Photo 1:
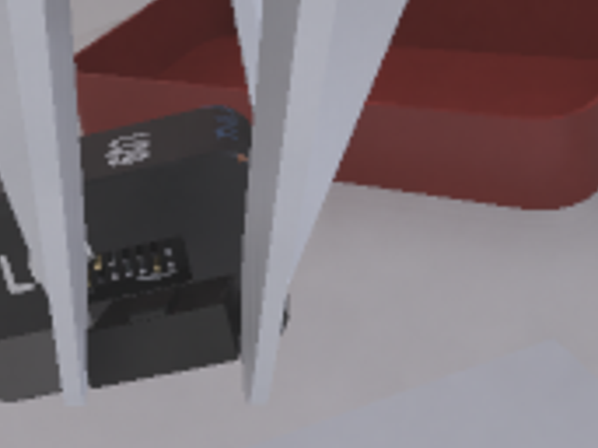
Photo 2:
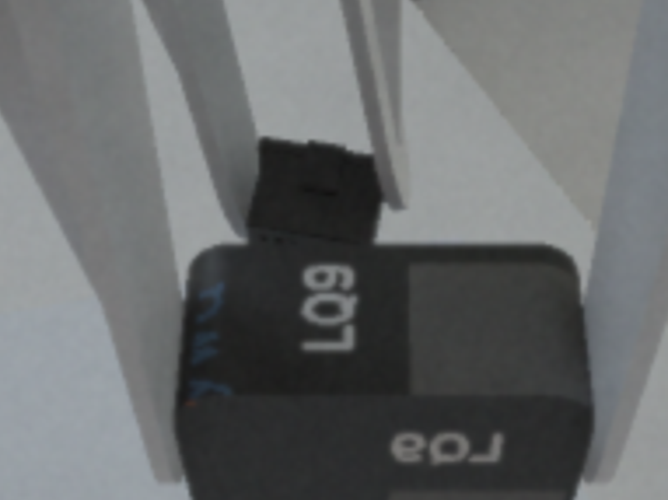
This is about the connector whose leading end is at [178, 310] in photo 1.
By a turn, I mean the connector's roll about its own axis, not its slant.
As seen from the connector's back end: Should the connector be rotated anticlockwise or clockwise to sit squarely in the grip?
clockwise
